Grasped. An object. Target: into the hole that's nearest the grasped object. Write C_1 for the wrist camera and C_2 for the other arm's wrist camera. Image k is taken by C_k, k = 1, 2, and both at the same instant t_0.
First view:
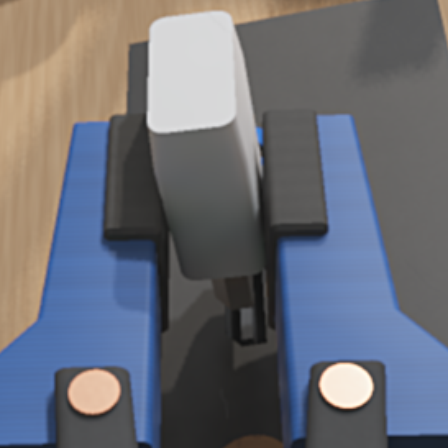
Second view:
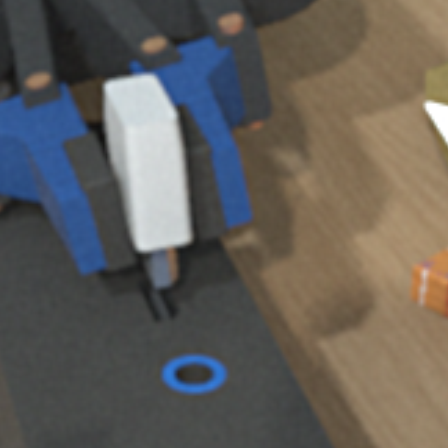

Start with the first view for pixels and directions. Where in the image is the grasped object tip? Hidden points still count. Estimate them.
[233, 264]
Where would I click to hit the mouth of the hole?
[244, 297]
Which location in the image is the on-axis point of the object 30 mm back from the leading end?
[194, 84]
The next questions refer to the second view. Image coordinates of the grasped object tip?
[158, 266]
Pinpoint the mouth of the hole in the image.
[159, 298]
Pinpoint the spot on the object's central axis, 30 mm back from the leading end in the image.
[141, 112]
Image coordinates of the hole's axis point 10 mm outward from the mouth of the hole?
[158, 250]
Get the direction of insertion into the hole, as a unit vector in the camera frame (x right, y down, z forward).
[-0.02, 0.80, 0.60]
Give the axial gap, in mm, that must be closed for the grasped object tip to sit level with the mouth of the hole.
7 mm
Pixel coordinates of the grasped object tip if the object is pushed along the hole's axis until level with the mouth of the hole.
[159, 298]
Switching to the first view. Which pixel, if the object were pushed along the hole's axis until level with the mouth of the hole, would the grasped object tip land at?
[244, 297]
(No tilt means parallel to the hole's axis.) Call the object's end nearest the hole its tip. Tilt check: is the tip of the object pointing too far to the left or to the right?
left
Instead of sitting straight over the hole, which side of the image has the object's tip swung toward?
Left
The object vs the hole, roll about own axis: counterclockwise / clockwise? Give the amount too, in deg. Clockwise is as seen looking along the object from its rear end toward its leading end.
0.0 degrees
